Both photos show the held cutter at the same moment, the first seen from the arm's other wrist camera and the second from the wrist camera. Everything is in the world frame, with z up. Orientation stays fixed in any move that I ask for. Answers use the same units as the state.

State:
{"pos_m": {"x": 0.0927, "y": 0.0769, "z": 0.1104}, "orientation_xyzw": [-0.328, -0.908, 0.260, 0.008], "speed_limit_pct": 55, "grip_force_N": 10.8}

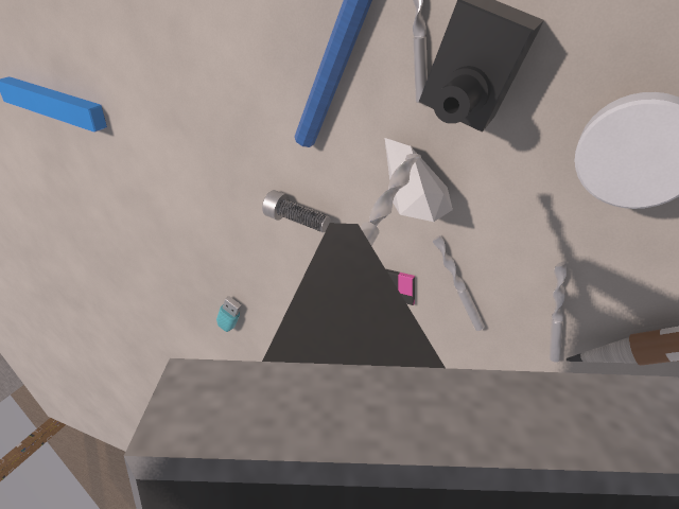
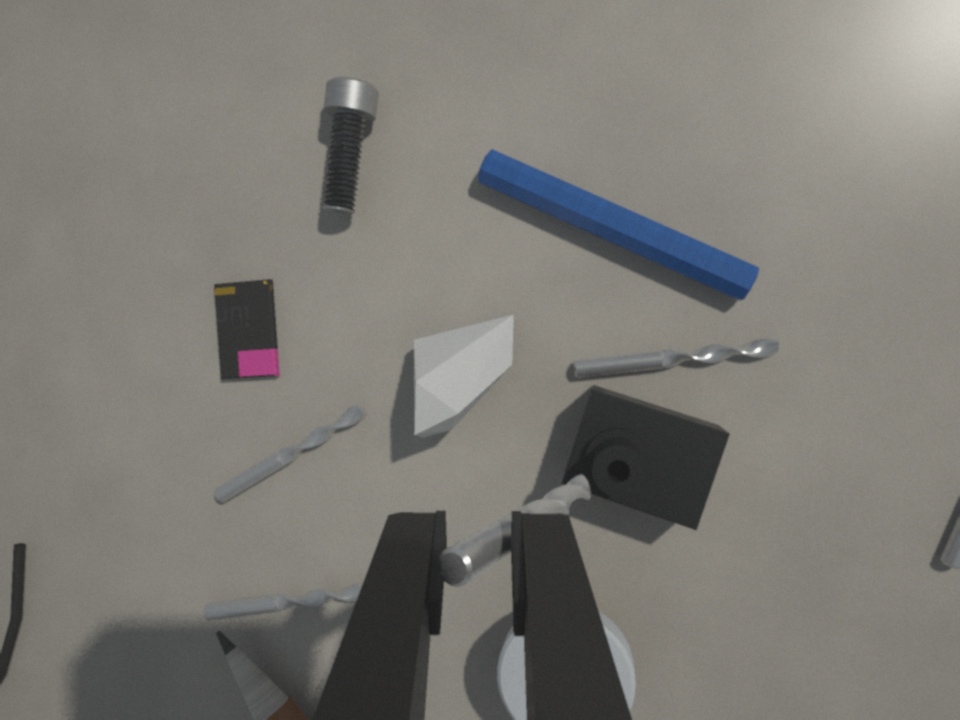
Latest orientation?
[-0.328, -0.908, 0.260, 0.008]
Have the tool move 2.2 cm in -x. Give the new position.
{"x": 0.0707, "y": 0.0769, "z": 0.1104}
